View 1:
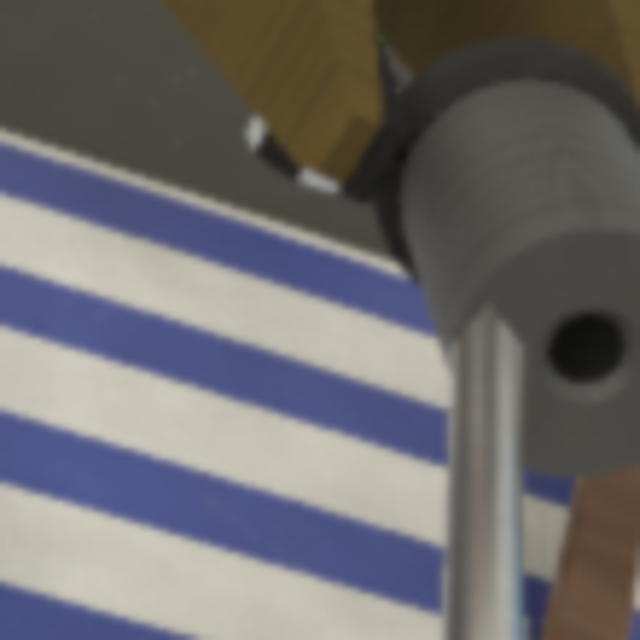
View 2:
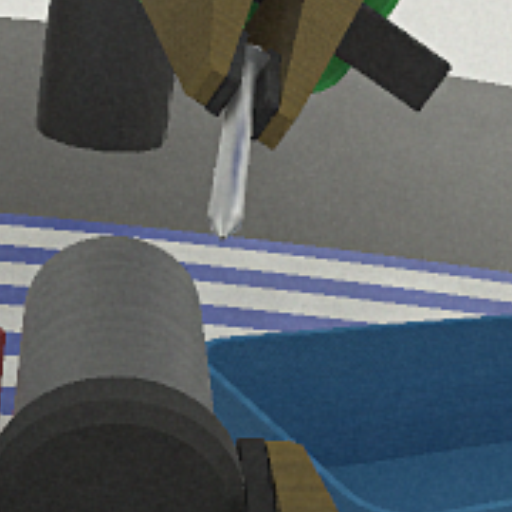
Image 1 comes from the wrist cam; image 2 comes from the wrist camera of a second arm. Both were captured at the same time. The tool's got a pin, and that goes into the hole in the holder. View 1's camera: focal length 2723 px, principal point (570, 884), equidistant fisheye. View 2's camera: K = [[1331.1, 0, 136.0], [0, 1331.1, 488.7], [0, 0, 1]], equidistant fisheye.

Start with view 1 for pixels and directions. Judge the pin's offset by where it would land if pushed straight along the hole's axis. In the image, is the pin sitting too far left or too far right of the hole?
Left

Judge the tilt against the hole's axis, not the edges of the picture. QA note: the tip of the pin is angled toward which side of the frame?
Right

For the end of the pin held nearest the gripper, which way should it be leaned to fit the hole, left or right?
right

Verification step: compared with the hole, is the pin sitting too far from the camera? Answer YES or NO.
NO

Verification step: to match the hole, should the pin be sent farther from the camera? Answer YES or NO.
YES

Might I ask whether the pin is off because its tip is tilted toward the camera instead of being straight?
No

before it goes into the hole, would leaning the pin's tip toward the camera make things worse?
no
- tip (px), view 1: (487, 309)
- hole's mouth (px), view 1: (589, 355)
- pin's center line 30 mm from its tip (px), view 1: (483, 607)
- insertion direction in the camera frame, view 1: [-0.17, -0.60, 0.78]
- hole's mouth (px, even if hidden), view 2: (112, 315)
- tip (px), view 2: (221, 238)
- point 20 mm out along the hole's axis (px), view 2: (111, 221)
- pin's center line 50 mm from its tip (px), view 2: (240, 102)
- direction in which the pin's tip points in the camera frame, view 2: [-0.11, 0.53, -0.84]
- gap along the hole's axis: 10.0 mm
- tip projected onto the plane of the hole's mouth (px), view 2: (230, 286)
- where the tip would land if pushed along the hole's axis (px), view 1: (460, 235)
